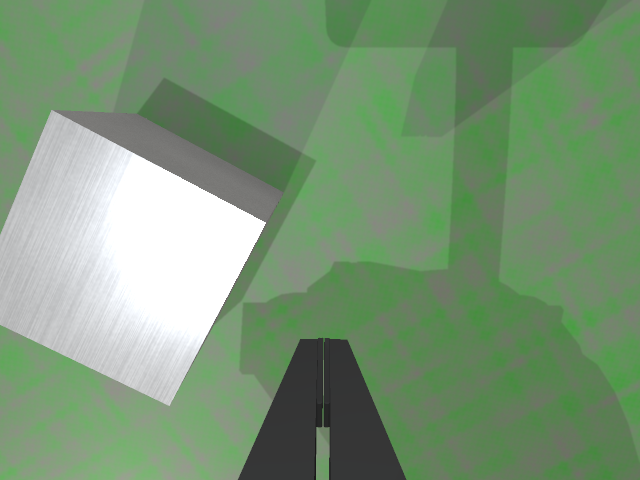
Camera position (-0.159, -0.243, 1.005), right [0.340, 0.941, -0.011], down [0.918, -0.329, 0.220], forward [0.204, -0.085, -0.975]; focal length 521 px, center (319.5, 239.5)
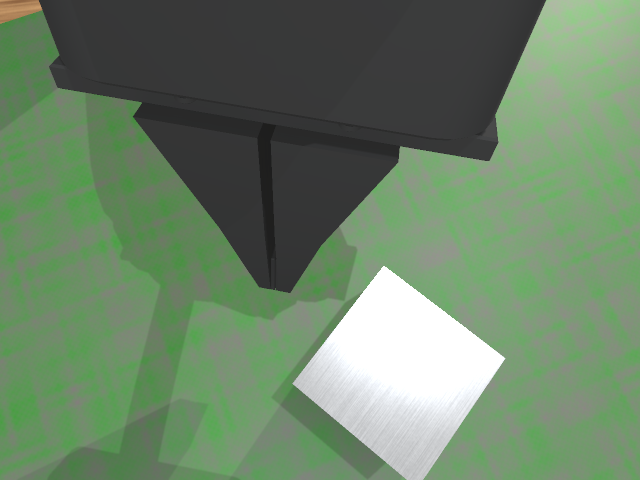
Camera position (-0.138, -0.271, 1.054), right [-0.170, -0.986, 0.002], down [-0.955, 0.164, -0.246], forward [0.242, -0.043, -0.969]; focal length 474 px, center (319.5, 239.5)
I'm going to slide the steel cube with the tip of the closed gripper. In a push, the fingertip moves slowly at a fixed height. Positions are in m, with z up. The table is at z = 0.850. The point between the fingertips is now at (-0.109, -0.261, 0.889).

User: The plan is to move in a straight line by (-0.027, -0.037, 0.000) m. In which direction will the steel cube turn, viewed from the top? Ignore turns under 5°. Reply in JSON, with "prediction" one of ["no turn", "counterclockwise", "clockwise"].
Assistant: {"prediction": "clockwise"}
